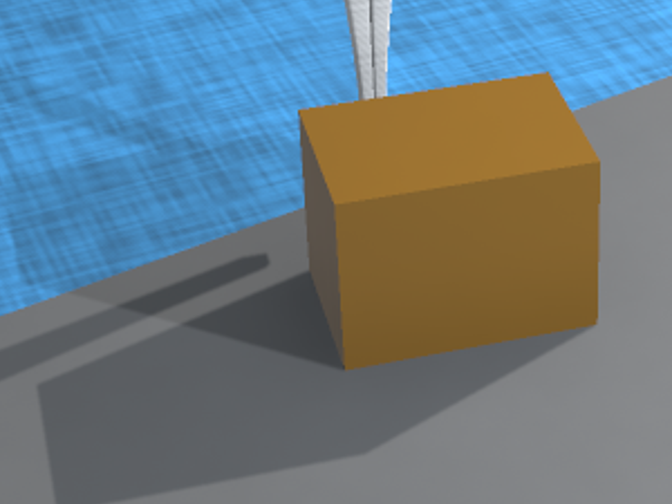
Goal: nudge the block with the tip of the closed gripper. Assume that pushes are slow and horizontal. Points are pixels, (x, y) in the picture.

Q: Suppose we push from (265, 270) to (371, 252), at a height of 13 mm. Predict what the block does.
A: It slides, and turns clockwise by about 10° (seen from above).
